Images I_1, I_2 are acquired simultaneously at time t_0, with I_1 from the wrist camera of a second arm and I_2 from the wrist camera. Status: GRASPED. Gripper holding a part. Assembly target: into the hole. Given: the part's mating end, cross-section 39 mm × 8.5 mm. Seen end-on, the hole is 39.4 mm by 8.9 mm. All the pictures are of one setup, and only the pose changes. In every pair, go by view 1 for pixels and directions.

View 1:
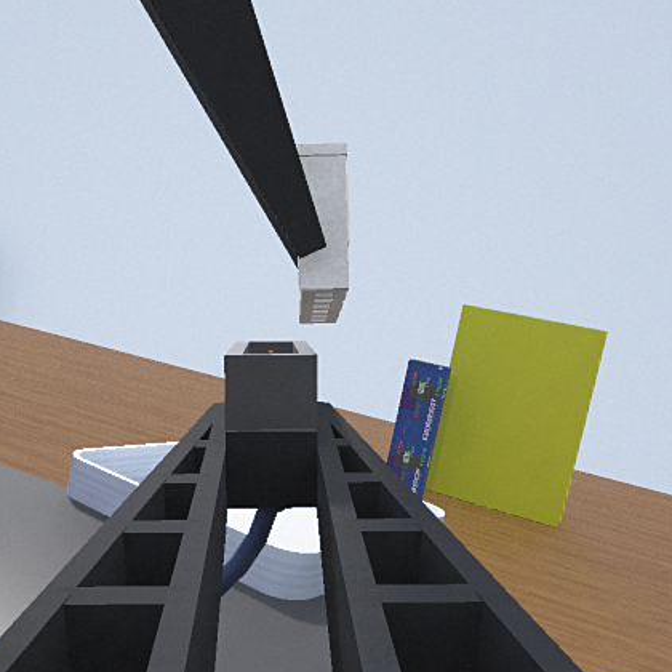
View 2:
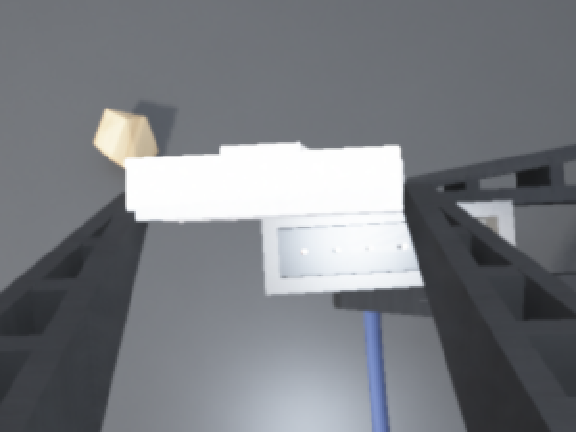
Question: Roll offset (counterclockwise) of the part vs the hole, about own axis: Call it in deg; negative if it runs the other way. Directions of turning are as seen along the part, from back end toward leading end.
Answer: -1
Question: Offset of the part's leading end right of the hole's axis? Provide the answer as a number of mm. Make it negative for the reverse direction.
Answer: 10
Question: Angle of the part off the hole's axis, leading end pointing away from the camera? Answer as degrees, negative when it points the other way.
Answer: -10

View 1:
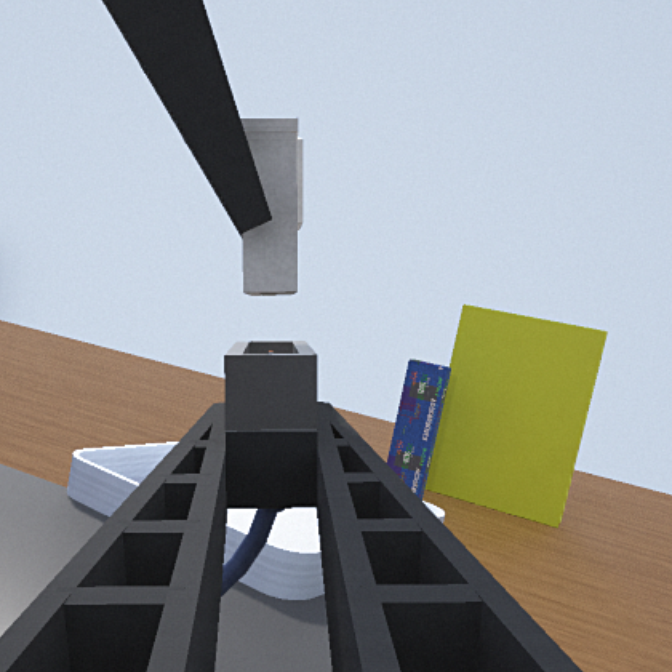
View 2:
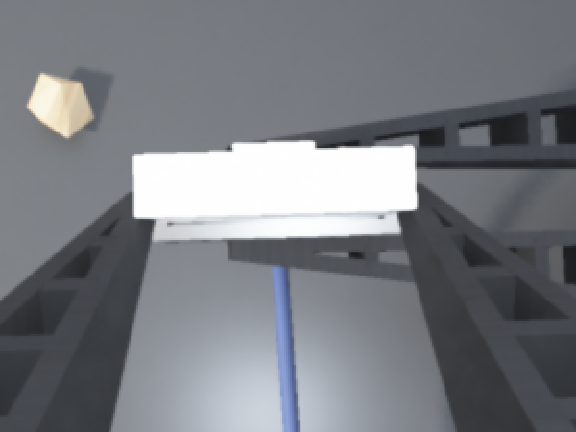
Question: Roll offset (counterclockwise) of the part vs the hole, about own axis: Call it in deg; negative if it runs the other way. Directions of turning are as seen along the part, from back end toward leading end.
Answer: 0
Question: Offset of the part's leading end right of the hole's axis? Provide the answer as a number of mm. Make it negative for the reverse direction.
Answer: 0
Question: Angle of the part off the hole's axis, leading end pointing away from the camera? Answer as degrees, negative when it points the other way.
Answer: 0

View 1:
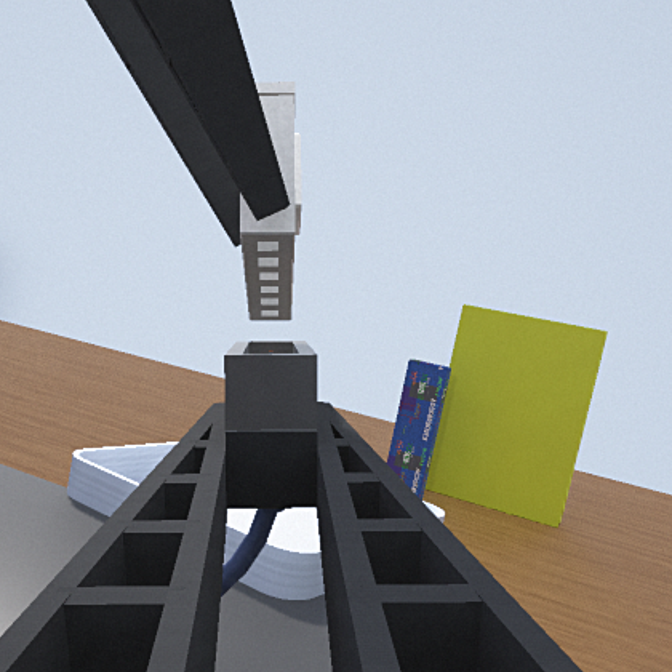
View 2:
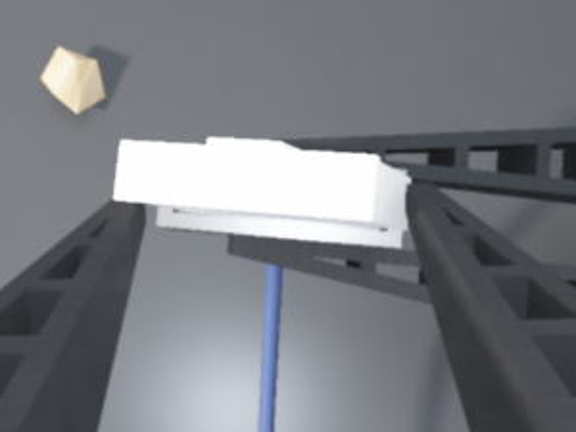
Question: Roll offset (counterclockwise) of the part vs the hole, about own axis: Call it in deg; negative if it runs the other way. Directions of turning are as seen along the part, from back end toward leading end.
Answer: -1
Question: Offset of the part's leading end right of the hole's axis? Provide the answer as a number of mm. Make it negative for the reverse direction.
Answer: 0
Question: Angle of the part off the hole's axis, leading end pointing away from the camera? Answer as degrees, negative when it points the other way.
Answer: -21

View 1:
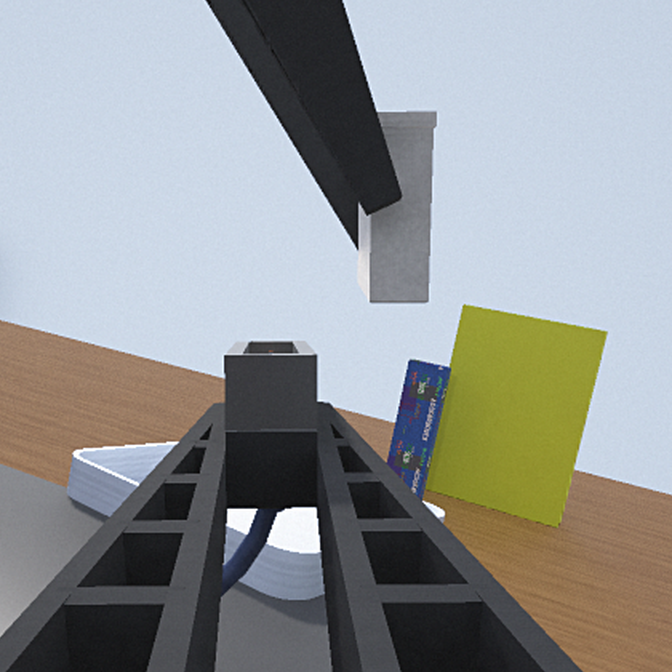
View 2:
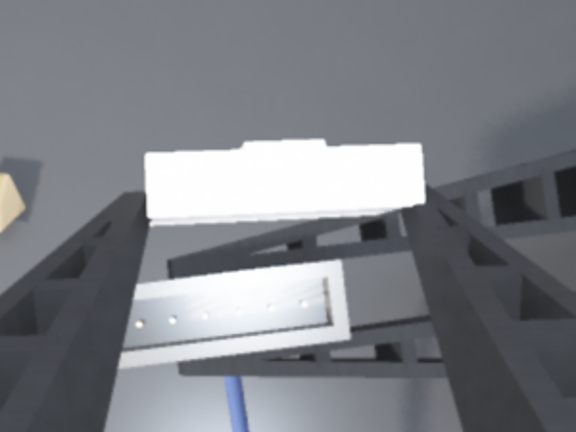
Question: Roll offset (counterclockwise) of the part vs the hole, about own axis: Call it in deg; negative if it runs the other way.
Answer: -4
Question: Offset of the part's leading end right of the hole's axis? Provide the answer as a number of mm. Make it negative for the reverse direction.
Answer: 20
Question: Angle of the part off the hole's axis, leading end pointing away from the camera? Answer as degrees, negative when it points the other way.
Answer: 5

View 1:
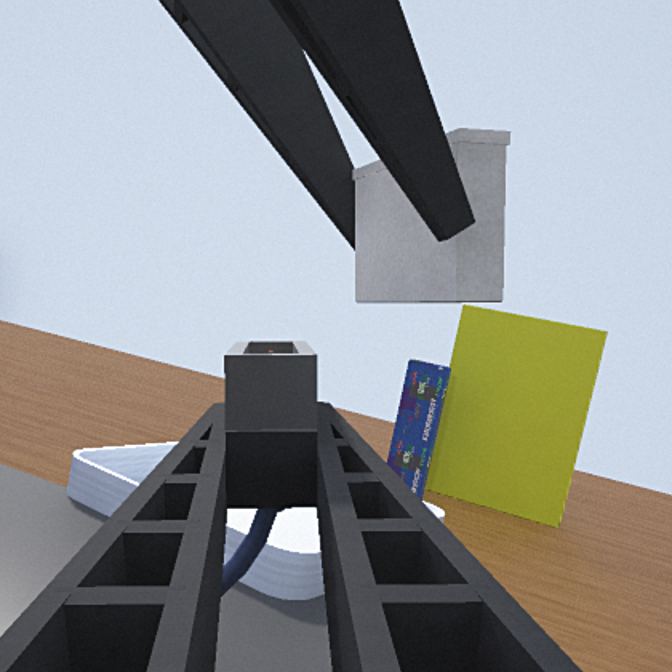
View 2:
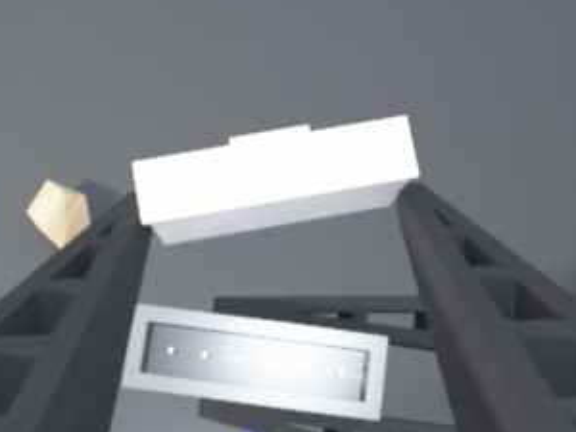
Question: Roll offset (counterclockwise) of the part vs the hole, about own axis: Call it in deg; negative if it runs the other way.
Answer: 18
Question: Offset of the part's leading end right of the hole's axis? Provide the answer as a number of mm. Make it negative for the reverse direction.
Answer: 27
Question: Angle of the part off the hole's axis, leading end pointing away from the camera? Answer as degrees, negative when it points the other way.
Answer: 0

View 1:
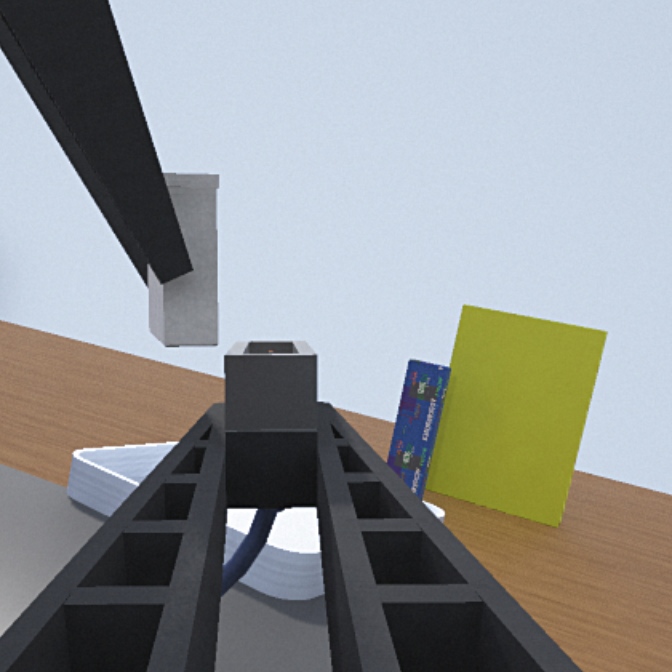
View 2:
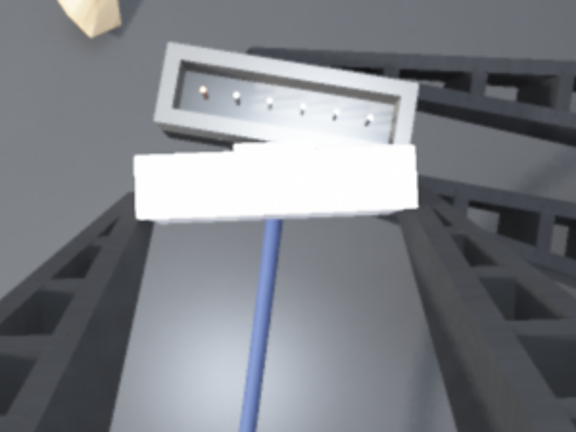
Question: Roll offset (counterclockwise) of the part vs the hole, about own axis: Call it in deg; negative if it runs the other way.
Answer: 12
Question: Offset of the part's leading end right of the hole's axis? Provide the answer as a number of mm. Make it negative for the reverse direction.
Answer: -16
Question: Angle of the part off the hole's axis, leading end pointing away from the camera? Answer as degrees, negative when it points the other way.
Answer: 1
